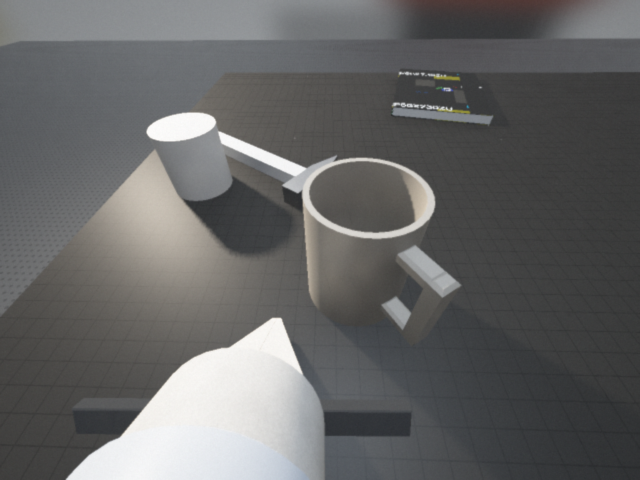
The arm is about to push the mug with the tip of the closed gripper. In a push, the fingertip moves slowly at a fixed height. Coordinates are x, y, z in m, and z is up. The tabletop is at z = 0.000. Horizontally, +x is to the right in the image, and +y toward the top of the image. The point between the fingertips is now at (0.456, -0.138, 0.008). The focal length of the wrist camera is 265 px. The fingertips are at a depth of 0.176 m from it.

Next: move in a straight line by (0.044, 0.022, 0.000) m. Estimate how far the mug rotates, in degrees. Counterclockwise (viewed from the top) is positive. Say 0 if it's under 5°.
0

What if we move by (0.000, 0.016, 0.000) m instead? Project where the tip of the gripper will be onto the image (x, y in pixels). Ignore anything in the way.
(279, 301)

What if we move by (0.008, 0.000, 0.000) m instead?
(288, 322)
